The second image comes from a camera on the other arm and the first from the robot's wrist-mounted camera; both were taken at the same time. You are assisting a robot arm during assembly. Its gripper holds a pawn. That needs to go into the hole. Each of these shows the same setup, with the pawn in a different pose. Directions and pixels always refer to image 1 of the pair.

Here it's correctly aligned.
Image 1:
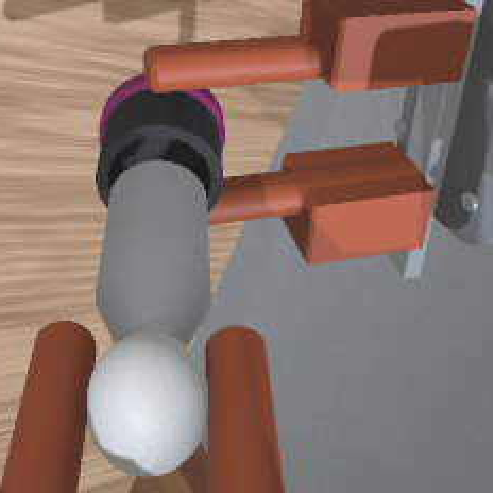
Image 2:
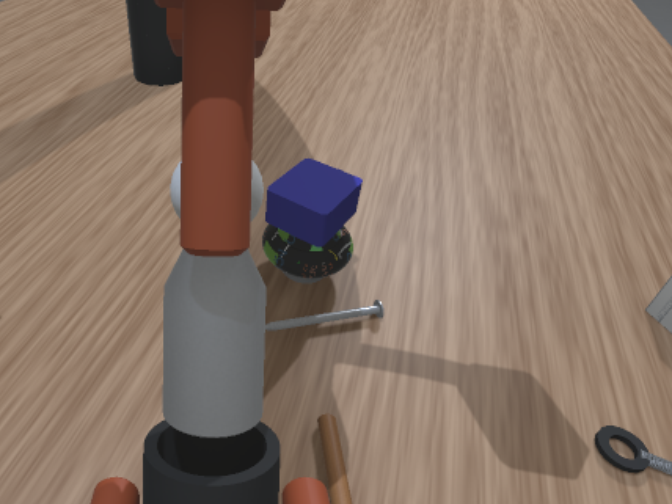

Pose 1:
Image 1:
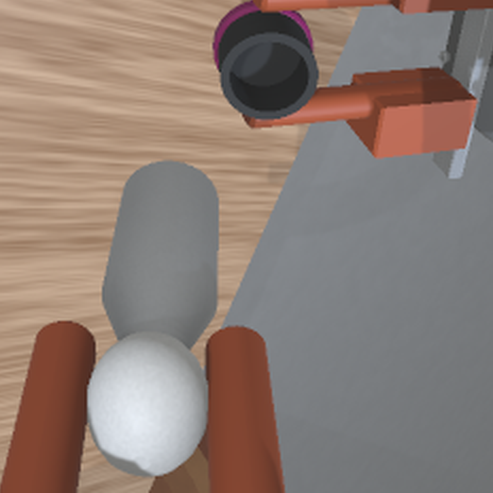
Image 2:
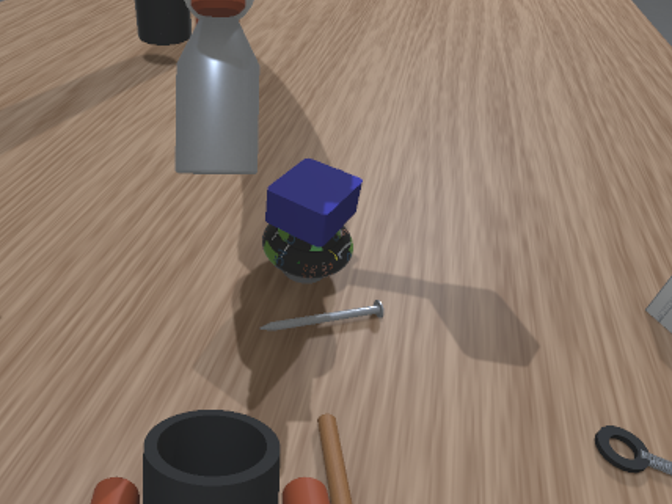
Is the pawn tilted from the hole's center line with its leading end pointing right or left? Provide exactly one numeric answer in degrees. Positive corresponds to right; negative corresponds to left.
+3
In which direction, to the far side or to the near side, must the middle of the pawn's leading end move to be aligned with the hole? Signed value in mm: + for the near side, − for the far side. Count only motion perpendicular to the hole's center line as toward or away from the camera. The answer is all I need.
-3.6
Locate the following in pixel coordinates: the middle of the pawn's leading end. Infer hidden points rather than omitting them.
(170, 199)
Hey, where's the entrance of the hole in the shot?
(269, 77)
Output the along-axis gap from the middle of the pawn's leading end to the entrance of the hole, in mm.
58.2

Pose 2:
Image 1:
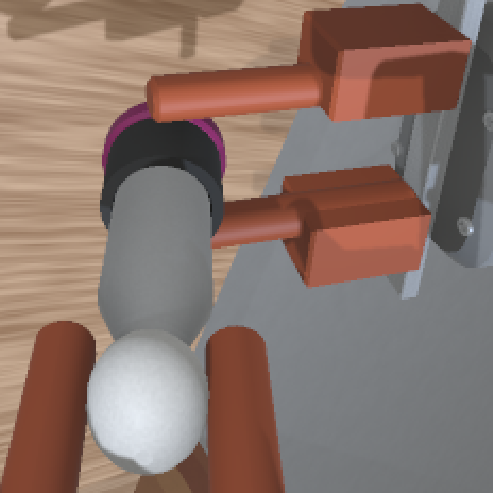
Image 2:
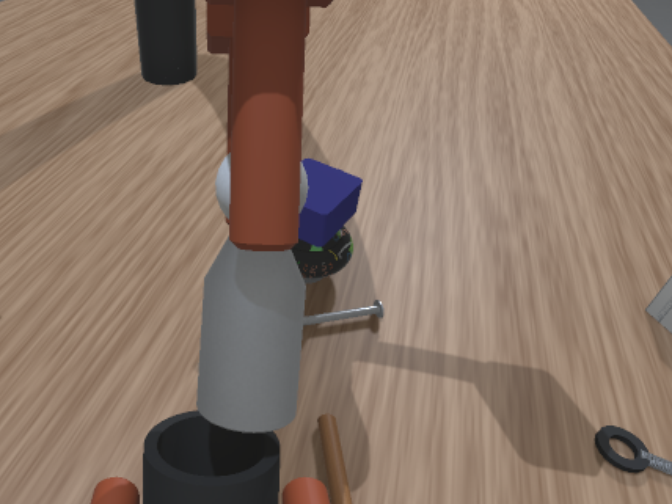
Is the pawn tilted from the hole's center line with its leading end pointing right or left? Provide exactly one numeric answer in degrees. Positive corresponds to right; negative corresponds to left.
+1
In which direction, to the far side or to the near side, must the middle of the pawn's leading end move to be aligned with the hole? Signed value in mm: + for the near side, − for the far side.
-7.2
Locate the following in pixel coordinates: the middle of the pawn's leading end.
(162, 206)
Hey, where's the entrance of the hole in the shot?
(162, 208)
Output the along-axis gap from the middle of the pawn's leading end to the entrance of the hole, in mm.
8.0
